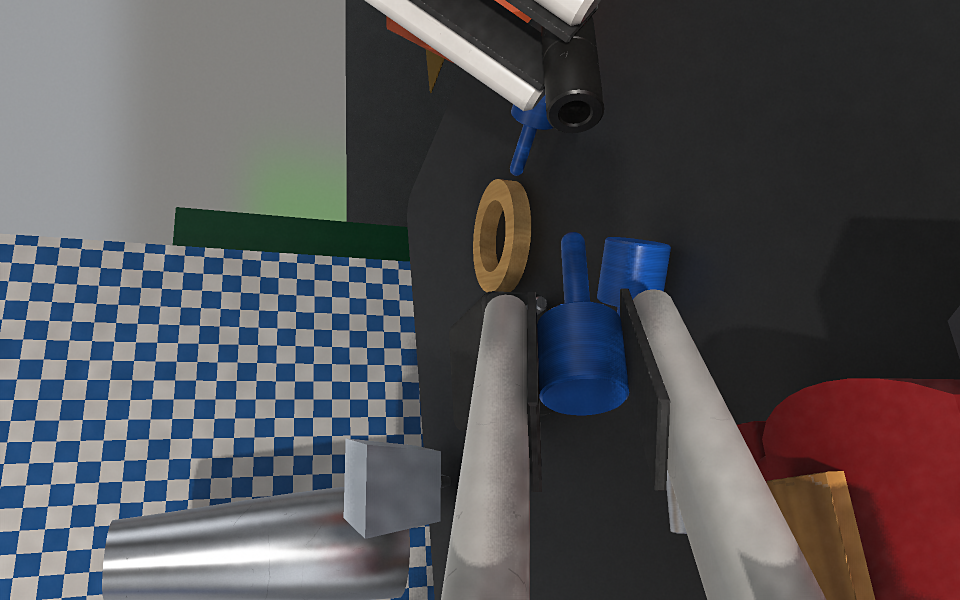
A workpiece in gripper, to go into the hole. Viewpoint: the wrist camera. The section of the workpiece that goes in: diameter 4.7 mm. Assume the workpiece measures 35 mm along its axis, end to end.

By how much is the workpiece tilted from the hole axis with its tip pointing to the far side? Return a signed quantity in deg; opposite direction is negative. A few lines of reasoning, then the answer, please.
If it were straight, the workpiece would be seen about 53° from end-on
It's seen about 51° from end-on
Its tail end leans 53 - 51 = 2° to the near side, so its tip points to the far side
So: 2
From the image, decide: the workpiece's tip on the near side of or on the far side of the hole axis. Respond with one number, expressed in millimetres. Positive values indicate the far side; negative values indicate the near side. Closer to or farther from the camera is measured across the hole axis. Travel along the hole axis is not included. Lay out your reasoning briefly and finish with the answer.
Tip at [572, 234], hole at [575, 113]
Gap along the axis ≈ 9.1 mm
Pushed straight in, it lands at [569, 199]
Its miss has a component of 83.6 px to the far side
Scale that way ≈ 3.65 px/mm
Offset = 83.6 / 3.65 = 22.9 mm
So: 22.9
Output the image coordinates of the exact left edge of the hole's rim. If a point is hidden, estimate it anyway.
[560, 115]
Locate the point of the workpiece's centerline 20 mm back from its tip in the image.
[578, 320]
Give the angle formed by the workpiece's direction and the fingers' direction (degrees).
34 degrees
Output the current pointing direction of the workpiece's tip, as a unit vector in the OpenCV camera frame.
[0.02, -0.83, 0.56]
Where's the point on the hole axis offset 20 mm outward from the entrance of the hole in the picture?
[583, 202]
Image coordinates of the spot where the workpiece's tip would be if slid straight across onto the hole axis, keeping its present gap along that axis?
[578, 152]
